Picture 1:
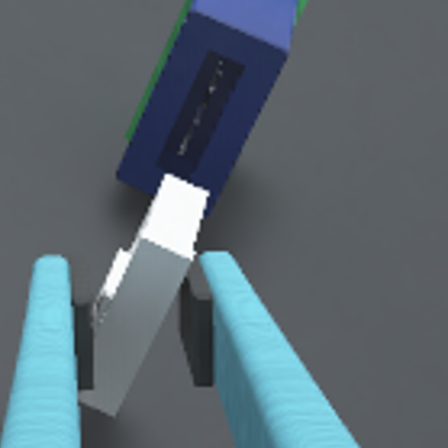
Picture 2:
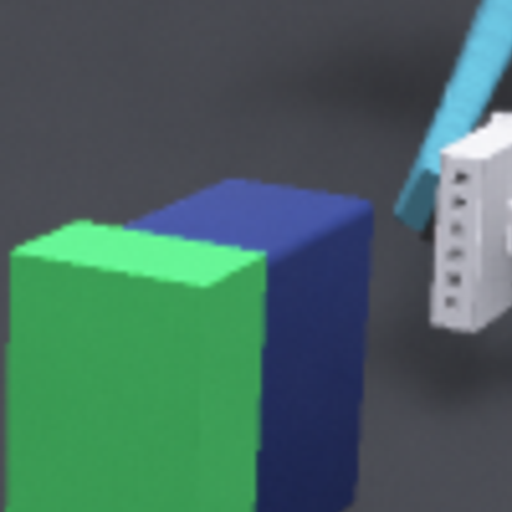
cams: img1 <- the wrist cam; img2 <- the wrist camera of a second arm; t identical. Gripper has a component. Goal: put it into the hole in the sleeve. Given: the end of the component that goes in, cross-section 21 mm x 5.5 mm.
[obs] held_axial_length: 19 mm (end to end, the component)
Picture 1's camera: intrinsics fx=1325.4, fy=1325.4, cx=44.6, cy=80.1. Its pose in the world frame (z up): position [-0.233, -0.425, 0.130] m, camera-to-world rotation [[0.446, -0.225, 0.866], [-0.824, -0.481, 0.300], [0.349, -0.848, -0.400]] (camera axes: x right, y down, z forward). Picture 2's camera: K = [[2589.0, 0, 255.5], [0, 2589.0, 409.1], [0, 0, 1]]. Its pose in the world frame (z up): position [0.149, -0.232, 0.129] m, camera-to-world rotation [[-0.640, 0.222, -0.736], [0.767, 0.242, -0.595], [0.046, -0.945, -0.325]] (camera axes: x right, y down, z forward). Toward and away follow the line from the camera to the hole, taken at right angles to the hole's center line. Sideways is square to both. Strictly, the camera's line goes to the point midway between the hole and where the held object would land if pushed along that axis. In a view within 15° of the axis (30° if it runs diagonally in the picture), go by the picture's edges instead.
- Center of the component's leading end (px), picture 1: (154, 251)
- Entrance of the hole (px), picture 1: (199, 117)
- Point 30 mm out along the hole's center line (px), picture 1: (172, 197)
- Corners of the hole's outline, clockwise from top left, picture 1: (208, 49), (245, 65), (189, 182), (154, 166)
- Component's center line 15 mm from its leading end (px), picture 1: (133, 311)
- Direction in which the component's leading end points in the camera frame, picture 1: [0.23, -0.33, 0.92]
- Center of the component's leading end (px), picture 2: (456, 242)
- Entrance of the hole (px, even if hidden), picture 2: (291, 342)
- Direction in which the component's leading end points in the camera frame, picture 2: [-0.43, 0.28, -0.86]
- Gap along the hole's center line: 45.8 mm
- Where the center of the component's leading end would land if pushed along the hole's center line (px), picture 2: (291, 343)
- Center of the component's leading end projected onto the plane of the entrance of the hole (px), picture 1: (198, 117)

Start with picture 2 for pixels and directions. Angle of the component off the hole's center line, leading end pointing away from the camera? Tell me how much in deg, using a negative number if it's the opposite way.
0

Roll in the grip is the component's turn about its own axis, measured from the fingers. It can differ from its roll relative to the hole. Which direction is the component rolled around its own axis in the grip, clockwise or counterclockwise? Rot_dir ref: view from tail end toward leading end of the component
Clockwise

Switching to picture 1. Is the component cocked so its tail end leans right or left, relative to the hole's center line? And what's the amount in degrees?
0°

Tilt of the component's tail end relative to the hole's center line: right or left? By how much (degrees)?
0°
